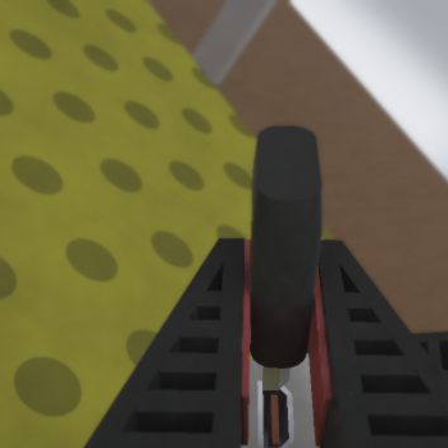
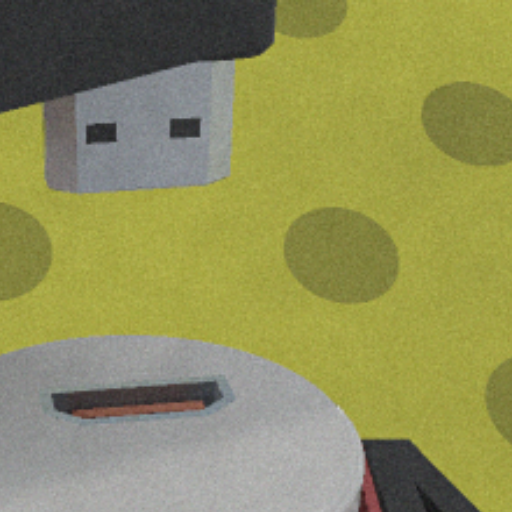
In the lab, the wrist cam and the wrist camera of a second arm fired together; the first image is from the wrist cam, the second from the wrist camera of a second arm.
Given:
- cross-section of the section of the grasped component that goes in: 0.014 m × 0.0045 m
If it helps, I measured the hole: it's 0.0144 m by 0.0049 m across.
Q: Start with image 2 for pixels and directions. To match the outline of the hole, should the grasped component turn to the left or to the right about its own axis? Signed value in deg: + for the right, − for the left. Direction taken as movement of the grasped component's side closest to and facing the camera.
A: 0
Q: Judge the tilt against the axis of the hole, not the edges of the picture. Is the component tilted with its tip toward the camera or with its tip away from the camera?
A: It's tilted 3° with its tip toward the camera.
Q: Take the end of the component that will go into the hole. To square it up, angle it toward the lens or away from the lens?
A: Away from the lens
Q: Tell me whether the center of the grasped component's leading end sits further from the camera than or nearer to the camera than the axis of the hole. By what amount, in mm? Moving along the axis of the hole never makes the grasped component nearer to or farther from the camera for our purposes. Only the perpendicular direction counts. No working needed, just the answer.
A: Further, 1.8 mm
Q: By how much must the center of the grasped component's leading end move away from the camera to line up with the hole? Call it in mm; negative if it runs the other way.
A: -1.8
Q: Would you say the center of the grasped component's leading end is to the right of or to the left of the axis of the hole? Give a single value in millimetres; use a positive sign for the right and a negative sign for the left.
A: -0.3
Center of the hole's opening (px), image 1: (275, 415)
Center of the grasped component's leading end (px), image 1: (275, 358)
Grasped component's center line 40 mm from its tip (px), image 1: (288, 160)
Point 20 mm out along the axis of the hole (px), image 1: (287, 350)
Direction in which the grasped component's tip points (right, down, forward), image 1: [0.00, 0.68, 0.73]
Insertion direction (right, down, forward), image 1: [-0.06, 0.69, 0.72]
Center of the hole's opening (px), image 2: (138, 401)
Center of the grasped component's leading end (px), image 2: (138, 182)
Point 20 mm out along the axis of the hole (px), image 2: (142, 160)
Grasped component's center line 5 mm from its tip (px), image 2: (138, 113)
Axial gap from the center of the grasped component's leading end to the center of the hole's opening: 17.8 mm
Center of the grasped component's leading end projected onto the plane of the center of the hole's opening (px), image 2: (135, 390)
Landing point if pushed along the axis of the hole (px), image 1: (266, 415)
